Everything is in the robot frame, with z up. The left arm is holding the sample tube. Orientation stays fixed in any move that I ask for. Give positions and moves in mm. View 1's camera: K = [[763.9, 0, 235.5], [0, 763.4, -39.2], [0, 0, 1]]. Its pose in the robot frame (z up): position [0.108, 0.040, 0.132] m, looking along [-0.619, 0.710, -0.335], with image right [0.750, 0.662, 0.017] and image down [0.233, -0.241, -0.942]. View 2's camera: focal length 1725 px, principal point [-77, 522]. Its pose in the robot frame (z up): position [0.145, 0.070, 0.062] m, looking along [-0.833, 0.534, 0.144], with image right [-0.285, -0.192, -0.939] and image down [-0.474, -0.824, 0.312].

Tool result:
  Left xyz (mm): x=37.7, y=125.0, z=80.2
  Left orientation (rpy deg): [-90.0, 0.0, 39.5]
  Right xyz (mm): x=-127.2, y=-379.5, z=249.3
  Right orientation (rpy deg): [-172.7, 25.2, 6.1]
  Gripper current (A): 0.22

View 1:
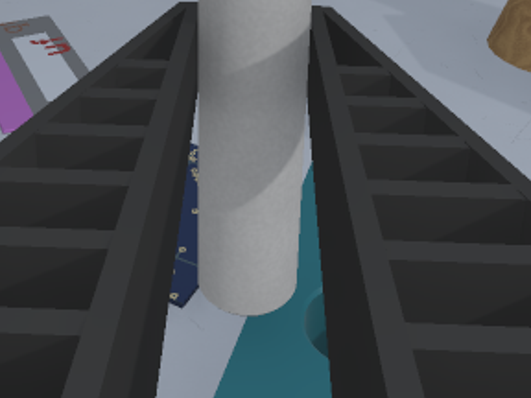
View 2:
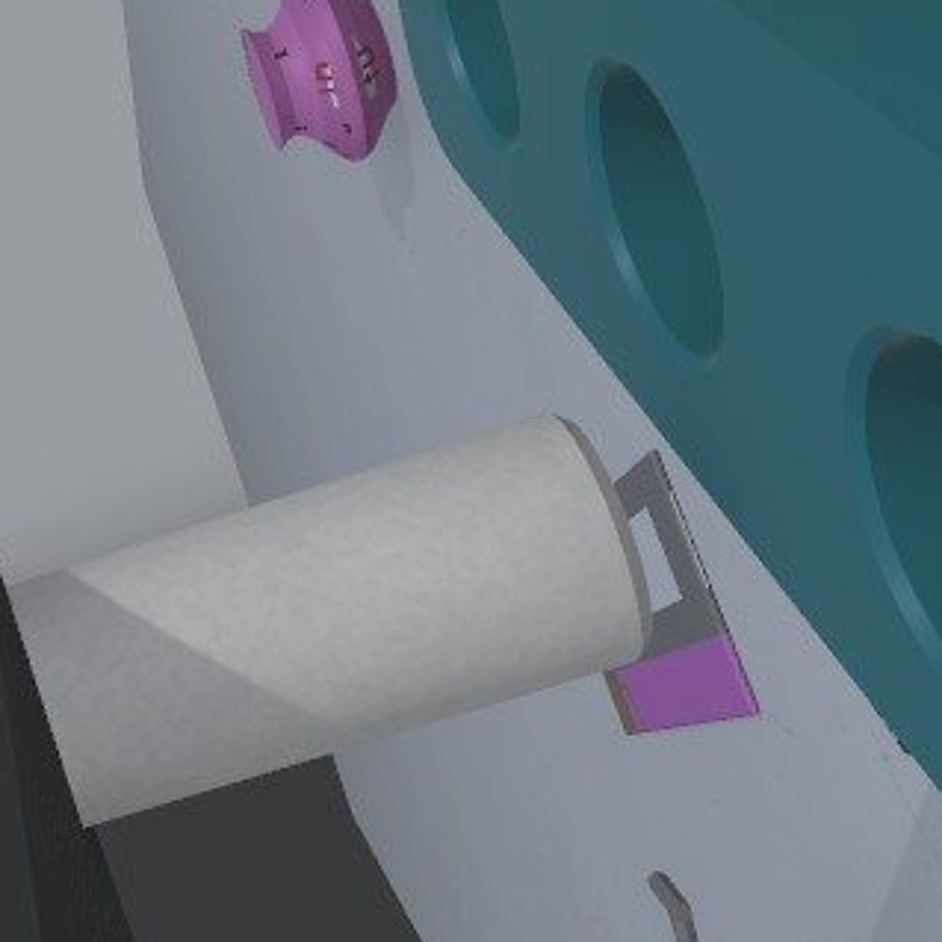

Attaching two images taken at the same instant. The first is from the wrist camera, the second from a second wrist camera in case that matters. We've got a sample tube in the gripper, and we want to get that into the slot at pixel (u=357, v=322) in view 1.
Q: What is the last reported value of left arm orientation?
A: [-90.0, 0.0, 39.5]
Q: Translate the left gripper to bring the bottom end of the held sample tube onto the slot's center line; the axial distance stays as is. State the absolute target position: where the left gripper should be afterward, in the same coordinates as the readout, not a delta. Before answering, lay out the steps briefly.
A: Now at x=37.7, y=125.0, z=80.2
Move by x=15.3, y=11.3, z=0.0
x: 37.7 + 15.3 = 53.0
y: 125.0 + 11.3 = 136.3
z: 80.2 + 0.0 = 80.2
Answer: x=53.0, y=136.3, z=80.2
